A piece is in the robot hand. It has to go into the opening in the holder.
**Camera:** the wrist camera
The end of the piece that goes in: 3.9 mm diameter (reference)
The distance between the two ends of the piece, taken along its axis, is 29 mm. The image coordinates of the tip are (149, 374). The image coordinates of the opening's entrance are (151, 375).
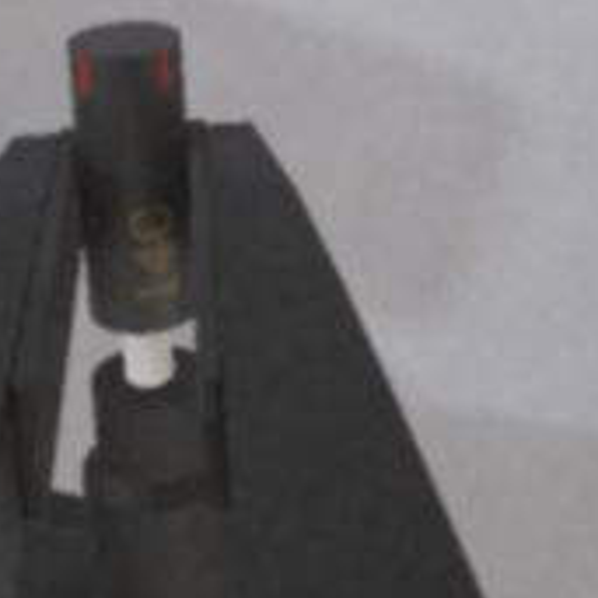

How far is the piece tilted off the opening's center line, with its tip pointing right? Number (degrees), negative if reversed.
0

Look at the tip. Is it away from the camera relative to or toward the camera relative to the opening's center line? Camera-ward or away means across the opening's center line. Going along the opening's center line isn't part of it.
Toward

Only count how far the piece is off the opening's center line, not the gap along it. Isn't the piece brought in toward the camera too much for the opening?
Yes
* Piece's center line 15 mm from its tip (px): (136, 204)
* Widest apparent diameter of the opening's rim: 48 px
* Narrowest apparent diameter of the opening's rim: 26 px
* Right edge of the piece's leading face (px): (173, 372)
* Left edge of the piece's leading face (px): (126, 376)
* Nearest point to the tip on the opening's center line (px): (146, 308)
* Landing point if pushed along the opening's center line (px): (155, 447)
